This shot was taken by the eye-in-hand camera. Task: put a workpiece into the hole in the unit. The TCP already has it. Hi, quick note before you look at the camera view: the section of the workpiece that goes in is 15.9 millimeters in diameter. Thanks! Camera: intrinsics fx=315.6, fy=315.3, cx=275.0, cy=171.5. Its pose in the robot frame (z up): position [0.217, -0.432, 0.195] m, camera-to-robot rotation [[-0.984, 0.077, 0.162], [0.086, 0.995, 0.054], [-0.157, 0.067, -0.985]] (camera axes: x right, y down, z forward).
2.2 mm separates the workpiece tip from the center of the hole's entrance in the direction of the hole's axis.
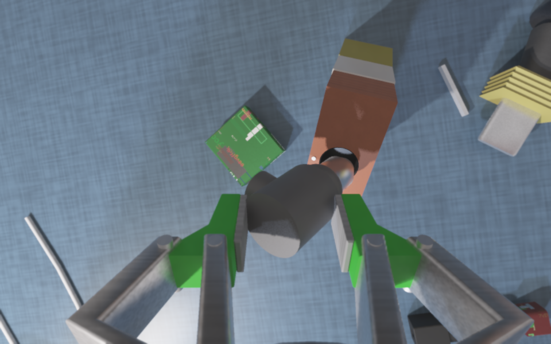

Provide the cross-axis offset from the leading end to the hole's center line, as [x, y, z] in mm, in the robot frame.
[2.8, -0.4, -0.3]
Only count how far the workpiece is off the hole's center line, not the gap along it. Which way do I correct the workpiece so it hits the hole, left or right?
left
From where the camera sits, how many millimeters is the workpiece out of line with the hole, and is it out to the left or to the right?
2.9 mm, to the right
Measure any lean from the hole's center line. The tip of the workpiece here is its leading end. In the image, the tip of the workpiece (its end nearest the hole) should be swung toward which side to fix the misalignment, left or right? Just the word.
left
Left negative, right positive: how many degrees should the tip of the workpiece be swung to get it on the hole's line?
-24°
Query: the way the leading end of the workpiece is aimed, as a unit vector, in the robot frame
[-0.53, -0.29, -0.79]
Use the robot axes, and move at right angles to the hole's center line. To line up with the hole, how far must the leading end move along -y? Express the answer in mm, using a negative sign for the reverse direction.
0.4
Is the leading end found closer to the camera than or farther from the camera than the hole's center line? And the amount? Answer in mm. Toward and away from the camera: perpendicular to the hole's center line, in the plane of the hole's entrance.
Closer, 0.3 mm
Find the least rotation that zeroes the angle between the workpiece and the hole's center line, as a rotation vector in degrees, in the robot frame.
[-5, -20, 11]
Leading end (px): [344, 167]
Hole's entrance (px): [338, 164]
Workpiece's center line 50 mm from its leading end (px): [279, 218]
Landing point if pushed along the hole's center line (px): [344, 165]
